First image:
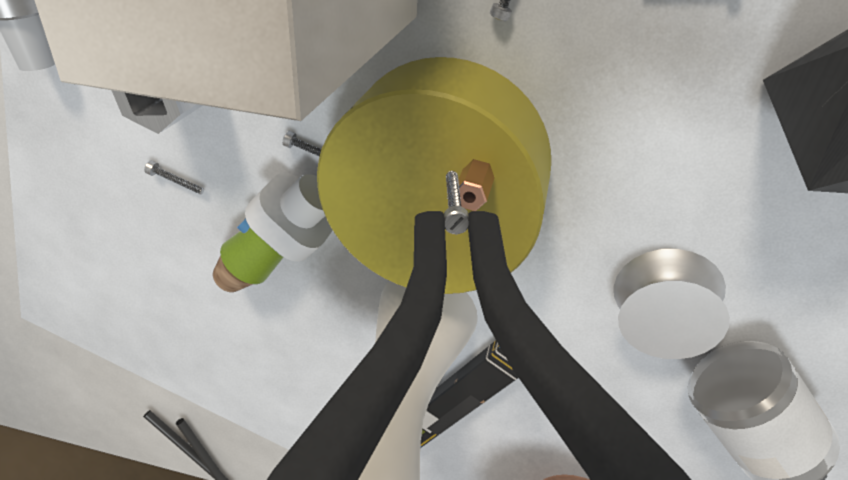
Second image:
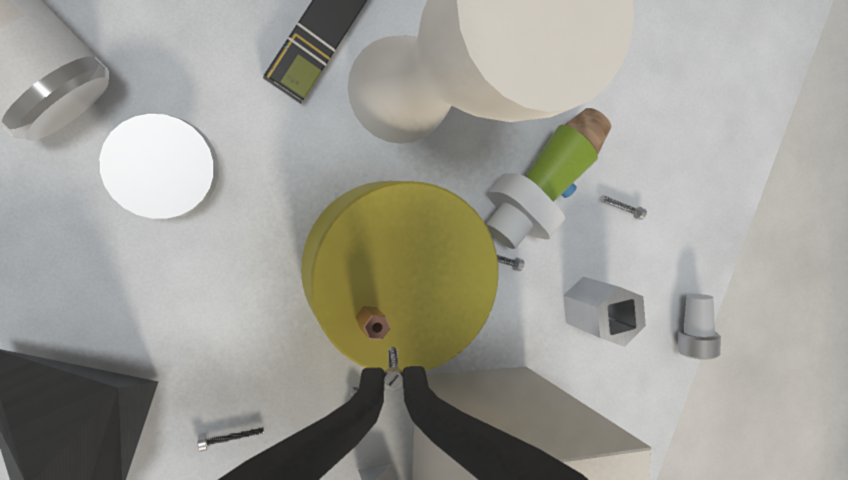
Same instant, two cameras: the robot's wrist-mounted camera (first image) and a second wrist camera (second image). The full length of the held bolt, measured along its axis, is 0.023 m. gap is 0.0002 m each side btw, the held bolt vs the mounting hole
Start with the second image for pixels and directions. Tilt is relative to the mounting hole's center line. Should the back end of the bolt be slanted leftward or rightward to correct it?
It should be slanted rightward.

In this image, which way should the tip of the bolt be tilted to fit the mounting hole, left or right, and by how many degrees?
Left, 15 degrees

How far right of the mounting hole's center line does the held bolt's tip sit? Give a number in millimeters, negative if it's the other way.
4.3

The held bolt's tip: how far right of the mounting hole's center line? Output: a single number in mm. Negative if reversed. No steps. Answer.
4.3

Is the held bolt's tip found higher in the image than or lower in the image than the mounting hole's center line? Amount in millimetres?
Lower, 7.2 mm

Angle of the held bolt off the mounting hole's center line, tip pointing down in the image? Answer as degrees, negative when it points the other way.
-3

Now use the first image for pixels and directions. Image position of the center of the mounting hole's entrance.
(469, 197)

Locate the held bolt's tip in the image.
(451, 176)

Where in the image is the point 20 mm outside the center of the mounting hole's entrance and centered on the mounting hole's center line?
(452, 240)

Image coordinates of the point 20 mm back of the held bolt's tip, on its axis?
(455, 216)

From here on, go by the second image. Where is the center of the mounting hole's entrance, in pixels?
(377, 327)

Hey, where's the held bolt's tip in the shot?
(393, 351)

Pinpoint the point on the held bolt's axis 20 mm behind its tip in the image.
(393, 375)

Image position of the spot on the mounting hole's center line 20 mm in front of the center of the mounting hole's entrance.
(393, 344)

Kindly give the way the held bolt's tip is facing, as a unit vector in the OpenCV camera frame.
[-0.06, -0.16, 0.99]

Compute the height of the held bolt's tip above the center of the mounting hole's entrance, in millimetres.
3.2 mm

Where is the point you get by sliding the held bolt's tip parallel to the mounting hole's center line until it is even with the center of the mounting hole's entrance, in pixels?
(390, 348)

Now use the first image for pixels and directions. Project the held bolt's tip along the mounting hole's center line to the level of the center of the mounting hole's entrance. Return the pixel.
(454, 170)
